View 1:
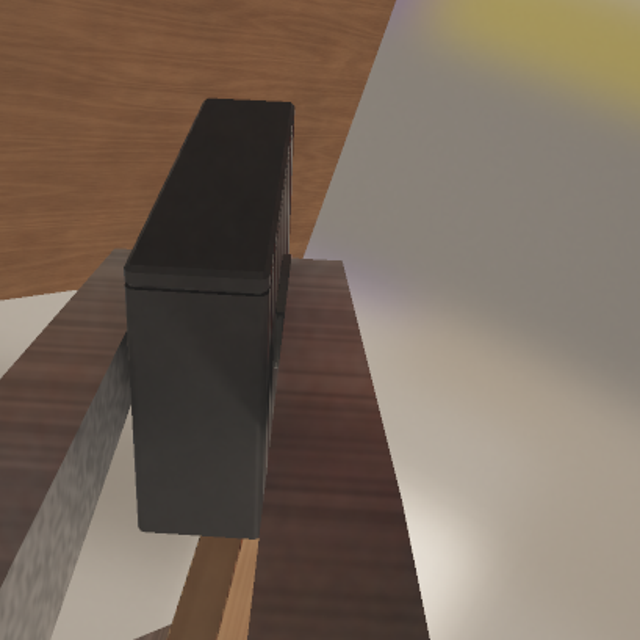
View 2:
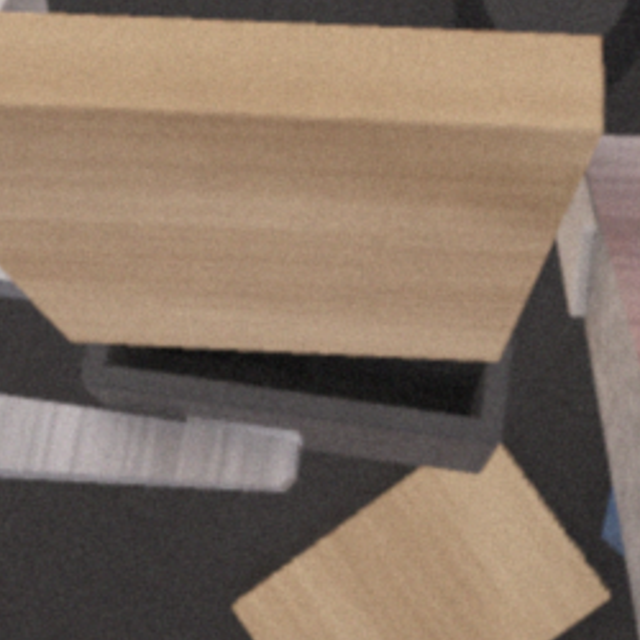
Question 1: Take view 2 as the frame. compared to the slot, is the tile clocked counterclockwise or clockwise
counterclockwise
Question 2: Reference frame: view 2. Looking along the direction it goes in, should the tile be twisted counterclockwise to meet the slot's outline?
No.
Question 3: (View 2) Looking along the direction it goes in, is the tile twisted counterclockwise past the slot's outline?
Yes.
